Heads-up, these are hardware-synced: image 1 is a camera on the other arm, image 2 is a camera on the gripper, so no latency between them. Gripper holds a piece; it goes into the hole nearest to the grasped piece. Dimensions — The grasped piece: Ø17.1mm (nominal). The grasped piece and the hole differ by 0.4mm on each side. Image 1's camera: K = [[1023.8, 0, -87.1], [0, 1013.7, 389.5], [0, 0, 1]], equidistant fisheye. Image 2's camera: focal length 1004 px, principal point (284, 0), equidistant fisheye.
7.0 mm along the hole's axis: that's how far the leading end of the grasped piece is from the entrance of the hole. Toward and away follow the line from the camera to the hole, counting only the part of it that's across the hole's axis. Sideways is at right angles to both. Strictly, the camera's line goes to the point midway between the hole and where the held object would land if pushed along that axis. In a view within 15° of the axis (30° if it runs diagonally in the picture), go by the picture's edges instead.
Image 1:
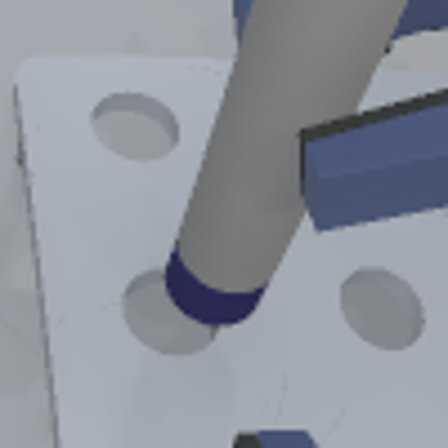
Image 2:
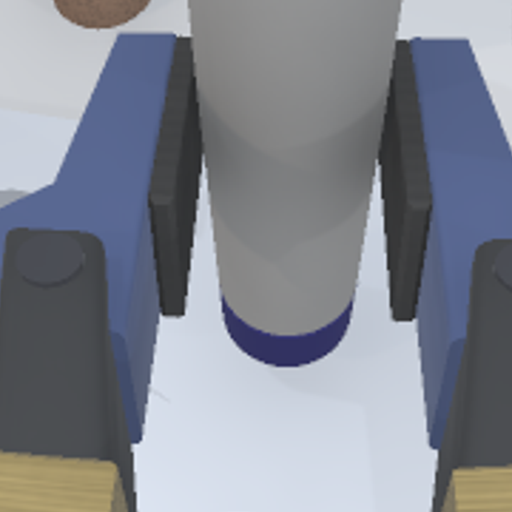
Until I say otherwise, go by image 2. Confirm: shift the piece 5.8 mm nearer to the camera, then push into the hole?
Not yet. That move goes the wrong way. Tilt the piece's rear end 2.9° nearer to the camera, pivoting on its leading end. Shift the piece 5.8 mm further from the camera. Then slide it straight in.

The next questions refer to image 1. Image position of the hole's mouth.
(171, 310)

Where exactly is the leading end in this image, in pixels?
(212, 285)

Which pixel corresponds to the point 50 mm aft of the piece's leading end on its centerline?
(290, 97)

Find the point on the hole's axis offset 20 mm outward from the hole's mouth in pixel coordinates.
(200, 250)

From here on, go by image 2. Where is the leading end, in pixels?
(286, 310)

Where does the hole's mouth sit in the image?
(285, 288)

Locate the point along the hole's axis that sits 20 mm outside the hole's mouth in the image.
(286, 231)

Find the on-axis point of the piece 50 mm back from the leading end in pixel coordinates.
(292, 97)

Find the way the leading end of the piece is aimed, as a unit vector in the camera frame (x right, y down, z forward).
[-0.01, 0.65, 0.76]

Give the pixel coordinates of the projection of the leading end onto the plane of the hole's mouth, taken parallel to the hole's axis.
(286, 326)

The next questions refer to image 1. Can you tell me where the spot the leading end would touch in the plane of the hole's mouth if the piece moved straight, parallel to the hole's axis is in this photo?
(201, 305)

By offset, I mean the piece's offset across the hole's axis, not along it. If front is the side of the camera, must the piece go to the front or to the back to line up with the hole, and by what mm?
To the front, 3.9 mm.

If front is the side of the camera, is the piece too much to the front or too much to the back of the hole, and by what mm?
Too much to the back, 3.9 mm.
